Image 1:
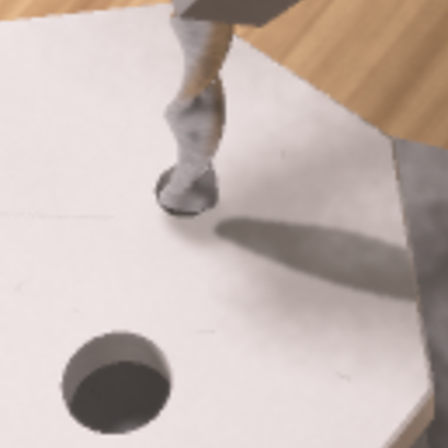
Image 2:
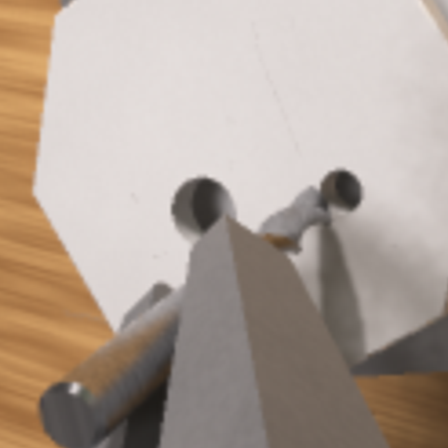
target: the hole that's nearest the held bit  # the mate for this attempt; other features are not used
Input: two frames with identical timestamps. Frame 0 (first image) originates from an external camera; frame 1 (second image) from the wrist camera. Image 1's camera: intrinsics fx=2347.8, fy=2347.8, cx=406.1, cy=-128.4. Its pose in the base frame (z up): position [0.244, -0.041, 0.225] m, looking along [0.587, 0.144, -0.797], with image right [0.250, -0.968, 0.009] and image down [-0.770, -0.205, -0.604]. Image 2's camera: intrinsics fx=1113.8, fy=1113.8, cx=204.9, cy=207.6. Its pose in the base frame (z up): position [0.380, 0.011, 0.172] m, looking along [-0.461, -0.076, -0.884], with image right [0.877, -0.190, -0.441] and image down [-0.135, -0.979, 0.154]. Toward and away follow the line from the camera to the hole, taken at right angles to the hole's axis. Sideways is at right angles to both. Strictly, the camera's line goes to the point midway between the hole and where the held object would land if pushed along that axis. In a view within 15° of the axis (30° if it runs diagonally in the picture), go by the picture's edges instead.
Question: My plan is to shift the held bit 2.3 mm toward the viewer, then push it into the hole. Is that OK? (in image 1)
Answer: No. That move goes the wrong way. Swing the held bit's tail end 6.3° to the left, pivoting on its leading end. Shift the held bit 2.3 mm away from the viewer. Then guide it straight in.
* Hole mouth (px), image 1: (186,190)
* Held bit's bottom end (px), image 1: (187,200)
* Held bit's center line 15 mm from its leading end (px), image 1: (195,97)
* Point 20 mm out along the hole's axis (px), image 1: (169,61)
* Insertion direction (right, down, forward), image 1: [-0.01, 0.60, 0.80]
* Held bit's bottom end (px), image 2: (318,205)
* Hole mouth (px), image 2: (340,192)
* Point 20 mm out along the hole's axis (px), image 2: (273,220)
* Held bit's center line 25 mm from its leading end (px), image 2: (248,266)
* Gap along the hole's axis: 2.3 mm
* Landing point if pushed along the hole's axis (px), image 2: (325,202)
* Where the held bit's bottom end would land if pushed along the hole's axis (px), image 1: (189,213)

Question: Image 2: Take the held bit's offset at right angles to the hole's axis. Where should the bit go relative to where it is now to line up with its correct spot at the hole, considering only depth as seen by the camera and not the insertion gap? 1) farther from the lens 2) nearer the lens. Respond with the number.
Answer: 2

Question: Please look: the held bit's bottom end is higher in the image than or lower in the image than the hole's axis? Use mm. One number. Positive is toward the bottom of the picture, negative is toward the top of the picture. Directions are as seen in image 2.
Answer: +0.5

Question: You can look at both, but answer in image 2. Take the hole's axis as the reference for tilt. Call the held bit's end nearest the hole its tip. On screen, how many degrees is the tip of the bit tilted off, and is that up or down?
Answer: 5.9°, up

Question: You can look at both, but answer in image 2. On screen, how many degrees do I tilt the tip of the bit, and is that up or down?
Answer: 5.9°, down
